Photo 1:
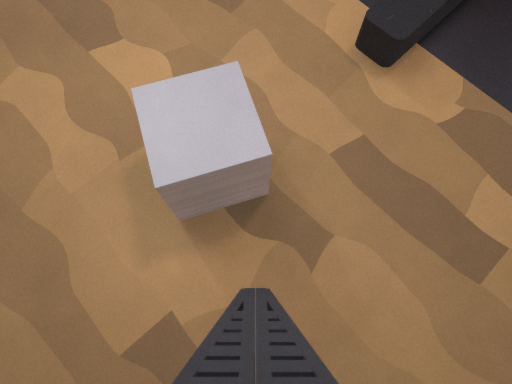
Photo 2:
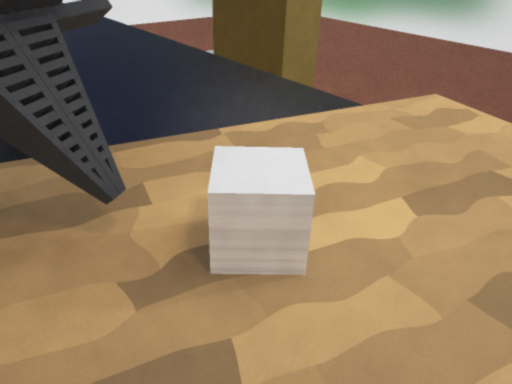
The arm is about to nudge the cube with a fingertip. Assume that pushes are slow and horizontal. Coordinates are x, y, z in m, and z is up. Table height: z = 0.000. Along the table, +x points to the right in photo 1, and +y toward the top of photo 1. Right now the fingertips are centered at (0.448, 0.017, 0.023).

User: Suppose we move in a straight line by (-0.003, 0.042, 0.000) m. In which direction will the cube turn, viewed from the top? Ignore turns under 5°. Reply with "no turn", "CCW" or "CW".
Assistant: CCW
